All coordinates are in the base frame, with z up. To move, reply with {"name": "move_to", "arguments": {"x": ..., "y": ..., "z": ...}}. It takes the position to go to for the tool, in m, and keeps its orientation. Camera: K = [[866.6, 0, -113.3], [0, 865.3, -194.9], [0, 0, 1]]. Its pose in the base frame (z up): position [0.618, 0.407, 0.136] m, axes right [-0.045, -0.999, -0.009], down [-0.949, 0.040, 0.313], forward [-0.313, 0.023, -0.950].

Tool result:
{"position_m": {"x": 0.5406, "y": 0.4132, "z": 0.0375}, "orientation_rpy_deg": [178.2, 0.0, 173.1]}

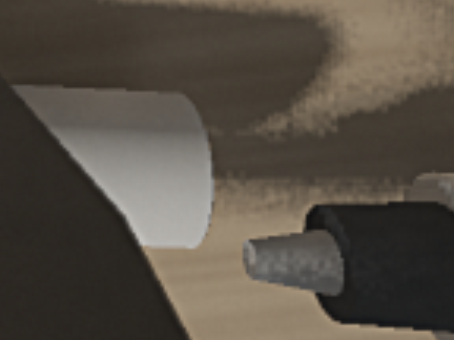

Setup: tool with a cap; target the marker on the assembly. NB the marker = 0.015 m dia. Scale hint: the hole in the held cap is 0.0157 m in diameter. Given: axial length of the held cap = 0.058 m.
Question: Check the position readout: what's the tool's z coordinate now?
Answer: 0.0375 m
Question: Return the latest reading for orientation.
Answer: [178.2, 0.0, 173.1]
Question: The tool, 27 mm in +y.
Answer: {"name": "move_to", "arguments": {"x": 0.5406, "y": 0.4402, "z": 0.0375}}
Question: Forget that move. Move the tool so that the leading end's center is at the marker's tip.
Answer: {"name": "move_to", "arguments": {"x": 0.5304, "y": 0.4059, "z": 0.0425}}
